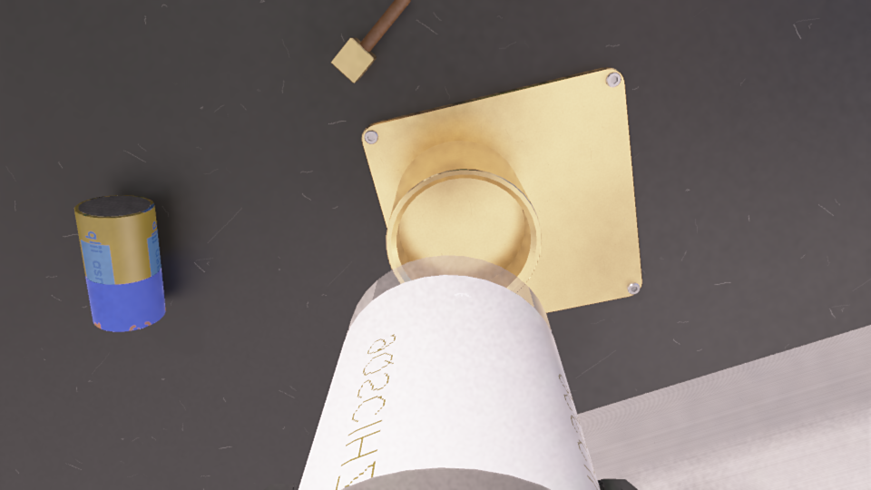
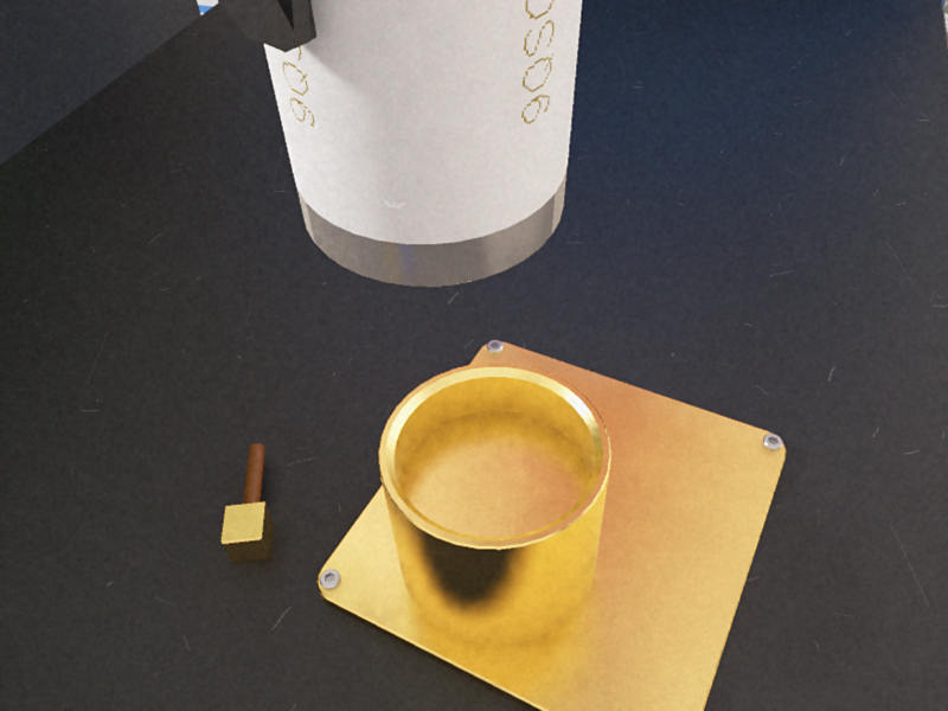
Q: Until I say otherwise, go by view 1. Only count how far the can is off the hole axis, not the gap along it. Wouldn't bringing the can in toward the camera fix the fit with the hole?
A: No

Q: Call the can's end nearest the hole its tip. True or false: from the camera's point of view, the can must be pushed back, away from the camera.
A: True

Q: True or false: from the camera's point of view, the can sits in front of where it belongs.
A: True

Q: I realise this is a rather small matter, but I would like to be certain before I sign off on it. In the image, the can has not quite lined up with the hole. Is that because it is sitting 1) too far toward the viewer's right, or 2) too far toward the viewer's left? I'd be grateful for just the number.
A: 2

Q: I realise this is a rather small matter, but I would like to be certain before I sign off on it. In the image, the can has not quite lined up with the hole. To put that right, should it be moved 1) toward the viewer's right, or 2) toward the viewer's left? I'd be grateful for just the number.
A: 1

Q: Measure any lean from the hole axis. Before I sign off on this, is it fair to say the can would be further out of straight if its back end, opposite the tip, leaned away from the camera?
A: Yes

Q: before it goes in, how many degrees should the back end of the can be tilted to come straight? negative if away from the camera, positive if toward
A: +2.8°
